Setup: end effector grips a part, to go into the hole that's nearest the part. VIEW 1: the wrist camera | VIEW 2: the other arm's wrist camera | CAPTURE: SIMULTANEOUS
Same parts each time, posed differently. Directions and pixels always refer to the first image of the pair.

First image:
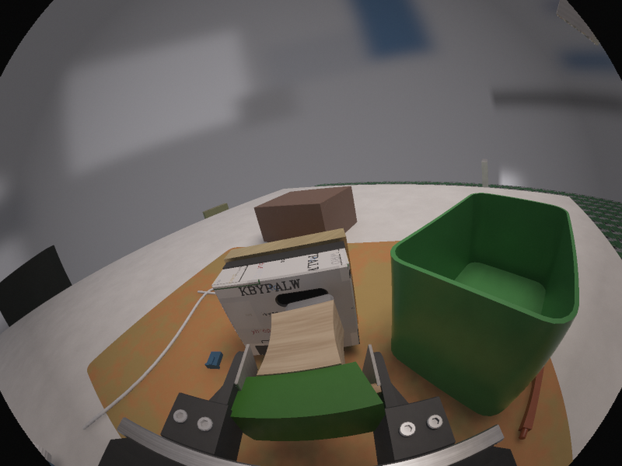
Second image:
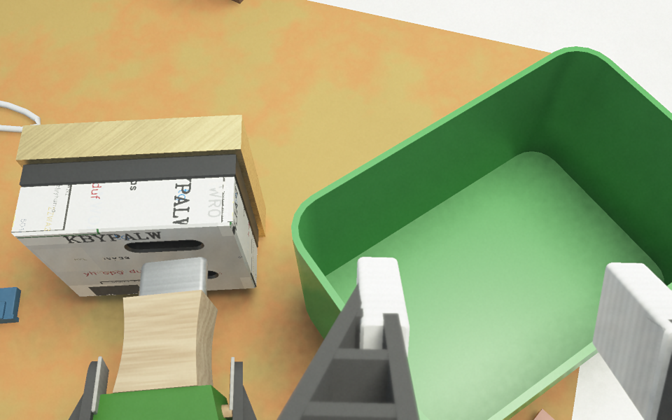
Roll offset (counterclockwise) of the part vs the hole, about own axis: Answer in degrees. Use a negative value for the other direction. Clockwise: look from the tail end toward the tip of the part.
+6
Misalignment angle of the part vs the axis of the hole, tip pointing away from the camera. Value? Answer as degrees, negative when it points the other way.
+2
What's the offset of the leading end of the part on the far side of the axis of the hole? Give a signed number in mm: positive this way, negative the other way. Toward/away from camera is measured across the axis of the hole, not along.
-4.0
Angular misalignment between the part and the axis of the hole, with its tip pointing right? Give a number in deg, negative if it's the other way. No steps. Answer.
0
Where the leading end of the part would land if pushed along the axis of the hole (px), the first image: [309, 293]
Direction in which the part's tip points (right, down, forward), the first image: [0.02, -0.33, 0.94]

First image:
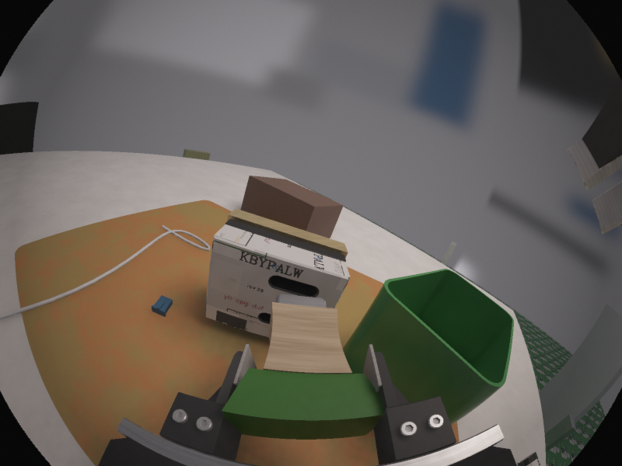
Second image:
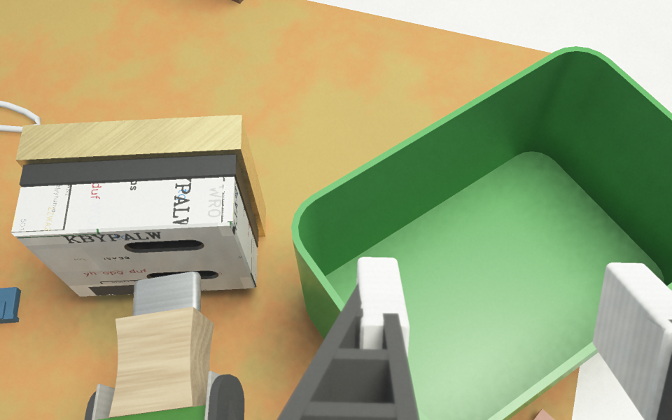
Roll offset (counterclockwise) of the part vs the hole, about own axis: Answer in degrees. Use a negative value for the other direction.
+9
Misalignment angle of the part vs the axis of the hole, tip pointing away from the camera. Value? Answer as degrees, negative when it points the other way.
-1
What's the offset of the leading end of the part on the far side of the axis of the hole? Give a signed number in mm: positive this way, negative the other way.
-3.4
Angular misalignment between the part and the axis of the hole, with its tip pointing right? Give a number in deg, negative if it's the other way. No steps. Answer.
-3
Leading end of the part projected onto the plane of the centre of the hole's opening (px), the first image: [301, 283]
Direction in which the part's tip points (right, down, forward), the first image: [-0.05, -0.38, 0.92]

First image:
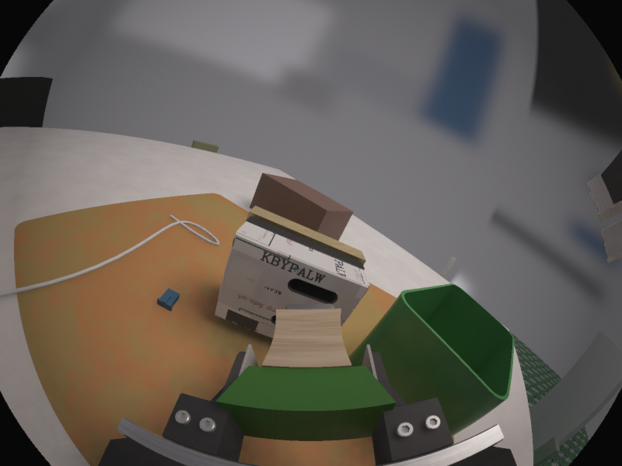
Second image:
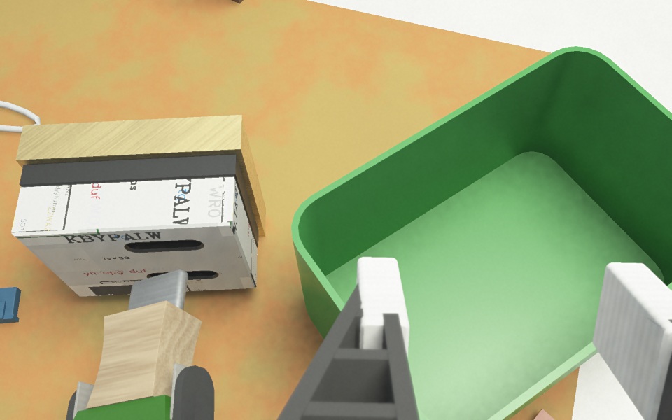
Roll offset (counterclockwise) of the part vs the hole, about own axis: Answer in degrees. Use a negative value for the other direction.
+26
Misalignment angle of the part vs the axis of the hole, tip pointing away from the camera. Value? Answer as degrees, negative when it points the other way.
+6
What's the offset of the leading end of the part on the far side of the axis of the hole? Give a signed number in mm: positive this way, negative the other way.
+1.2
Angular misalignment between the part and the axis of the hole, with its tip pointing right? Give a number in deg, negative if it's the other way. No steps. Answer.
-1
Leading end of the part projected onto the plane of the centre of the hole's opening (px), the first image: [310, 293]
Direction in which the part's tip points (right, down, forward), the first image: [0.01, -0.25, 0.97]

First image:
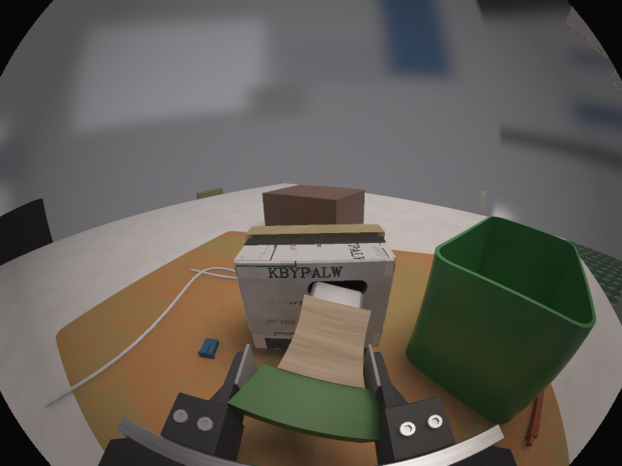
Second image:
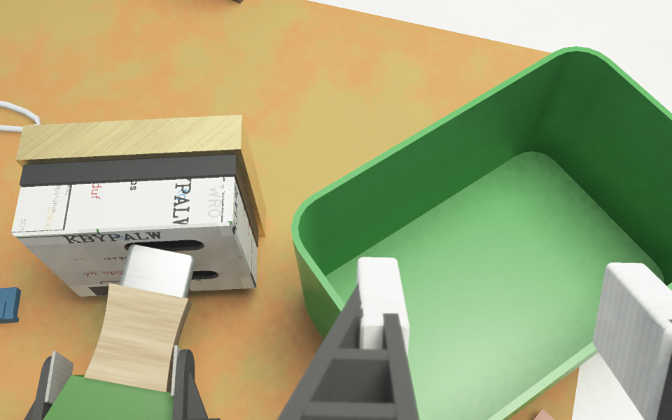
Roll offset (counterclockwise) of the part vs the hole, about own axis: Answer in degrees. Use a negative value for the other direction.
-11
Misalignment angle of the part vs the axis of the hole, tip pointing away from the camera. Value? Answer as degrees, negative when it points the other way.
-10
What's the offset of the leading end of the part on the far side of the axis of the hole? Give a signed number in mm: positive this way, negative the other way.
-1.2
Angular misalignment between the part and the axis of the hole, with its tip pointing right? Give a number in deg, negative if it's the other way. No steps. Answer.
+14
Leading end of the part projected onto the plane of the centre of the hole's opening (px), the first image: [338, 286]
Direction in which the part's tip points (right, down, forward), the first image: [0.24, -0.53, 0.81]

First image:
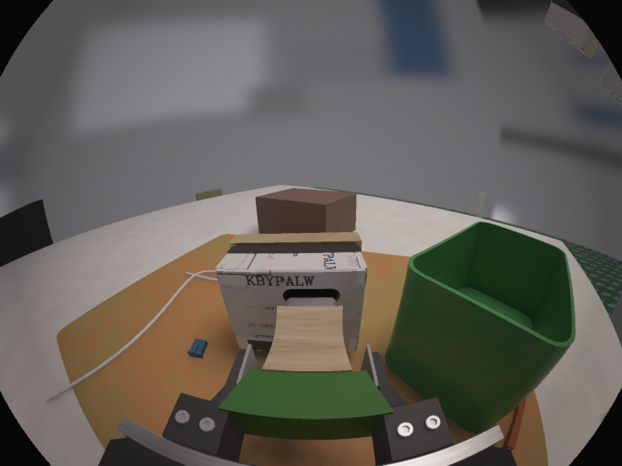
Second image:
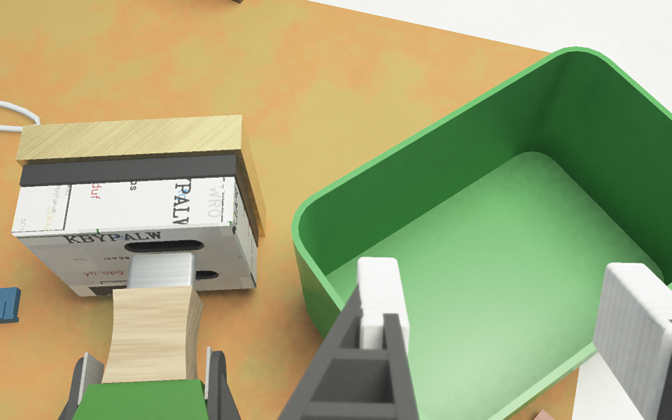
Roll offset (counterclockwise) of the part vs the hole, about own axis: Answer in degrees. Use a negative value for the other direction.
0
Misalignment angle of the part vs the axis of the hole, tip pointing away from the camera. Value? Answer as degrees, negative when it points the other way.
0
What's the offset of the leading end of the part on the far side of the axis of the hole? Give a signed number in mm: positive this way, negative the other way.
0.0
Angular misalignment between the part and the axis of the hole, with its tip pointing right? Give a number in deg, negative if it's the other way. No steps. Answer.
0
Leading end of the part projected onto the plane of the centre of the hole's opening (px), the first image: [311, 296]
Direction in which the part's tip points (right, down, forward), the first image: [0.03, -0.35, 0.94]

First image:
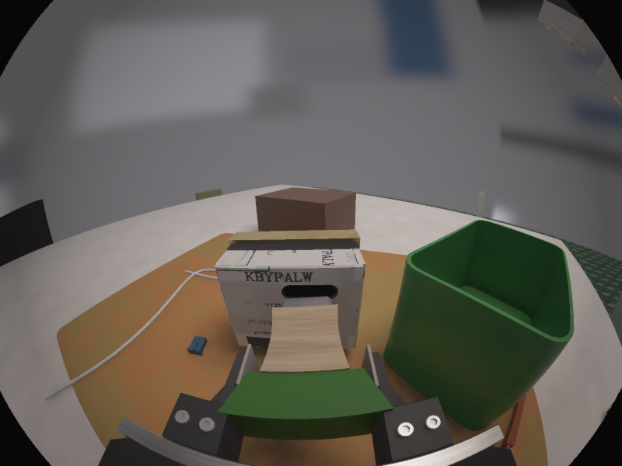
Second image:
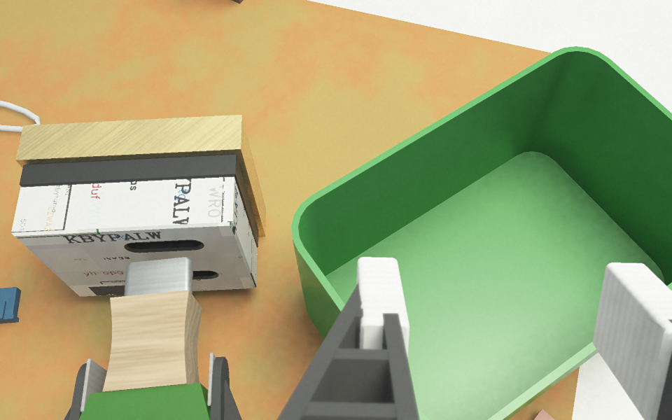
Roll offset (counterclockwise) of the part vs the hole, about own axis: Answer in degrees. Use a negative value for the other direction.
+2
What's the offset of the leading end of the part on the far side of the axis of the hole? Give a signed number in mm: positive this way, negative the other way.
+1.3
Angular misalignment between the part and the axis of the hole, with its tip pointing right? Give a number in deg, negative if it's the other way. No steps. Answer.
-2
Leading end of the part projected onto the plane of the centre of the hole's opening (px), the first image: [306, 294]
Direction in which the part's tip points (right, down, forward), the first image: [-0.01, -0.35, 0.94]
